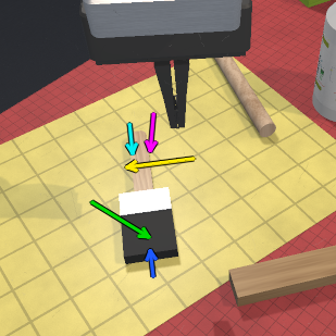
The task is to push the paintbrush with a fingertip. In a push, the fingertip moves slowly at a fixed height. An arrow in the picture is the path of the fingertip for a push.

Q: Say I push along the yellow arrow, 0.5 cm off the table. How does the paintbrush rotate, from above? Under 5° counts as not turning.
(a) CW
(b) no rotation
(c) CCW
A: c
